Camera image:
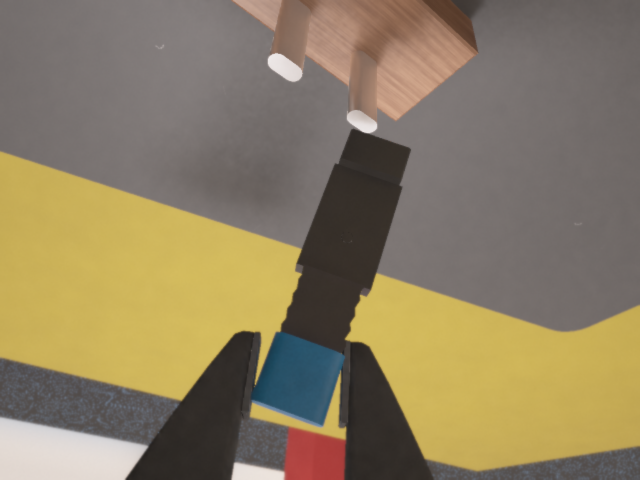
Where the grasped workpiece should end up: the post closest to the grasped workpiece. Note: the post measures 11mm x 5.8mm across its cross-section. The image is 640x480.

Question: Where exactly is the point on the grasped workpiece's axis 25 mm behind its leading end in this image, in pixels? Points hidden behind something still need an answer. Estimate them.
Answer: (352, 220)
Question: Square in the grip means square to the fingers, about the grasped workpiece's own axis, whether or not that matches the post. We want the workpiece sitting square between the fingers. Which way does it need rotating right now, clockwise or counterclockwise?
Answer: It needs rotating counterclockwise, by 3°.
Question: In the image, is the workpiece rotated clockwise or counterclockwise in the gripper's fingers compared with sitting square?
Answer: clockwise
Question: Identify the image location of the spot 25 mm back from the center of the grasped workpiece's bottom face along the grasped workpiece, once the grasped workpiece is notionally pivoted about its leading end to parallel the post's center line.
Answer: (376, 215)
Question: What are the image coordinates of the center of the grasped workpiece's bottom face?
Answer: (376, 150)
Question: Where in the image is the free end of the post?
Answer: (362, 121)
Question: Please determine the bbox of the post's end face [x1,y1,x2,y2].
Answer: [346, 110, 377, 132]
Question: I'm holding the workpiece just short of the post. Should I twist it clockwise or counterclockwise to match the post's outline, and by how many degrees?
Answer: Clockwise, 30 degrees.
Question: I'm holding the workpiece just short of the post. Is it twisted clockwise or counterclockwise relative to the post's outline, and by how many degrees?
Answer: Counterclockwise, 30 degrees.
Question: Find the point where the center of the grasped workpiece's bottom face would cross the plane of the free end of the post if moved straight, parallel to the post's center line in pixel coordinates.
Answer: (377, 118)
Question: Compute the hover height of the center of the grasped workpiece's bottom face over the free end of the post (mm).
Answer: 14.5
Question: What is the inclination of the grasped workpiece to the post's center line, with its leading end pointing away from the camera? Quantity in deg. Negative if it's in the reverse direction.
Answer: -9
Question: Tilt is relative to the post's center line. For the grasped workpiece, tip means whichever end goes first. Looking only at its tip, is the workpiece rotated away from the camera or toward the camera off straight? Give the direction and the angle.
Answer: Toward the camera, 9°
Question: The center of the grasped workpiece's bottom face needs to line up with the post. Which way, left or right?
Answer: Left
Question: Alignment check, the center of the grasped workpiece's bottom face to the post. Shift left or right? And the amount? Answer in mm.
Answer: 4.7 mm left
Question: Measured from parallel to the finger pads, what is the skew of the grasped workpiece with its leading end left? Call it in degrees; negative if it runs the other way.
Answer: -14
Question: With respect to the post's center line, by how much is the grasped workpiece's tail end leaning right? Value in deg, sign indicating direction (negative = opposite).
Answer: -15
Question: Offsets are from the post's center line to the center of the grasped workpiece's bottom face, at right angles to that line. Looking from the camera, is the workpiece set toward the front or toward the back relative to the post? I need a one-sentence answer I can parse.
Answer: It is set toward the front.
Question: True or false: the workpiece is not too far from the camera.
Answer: True
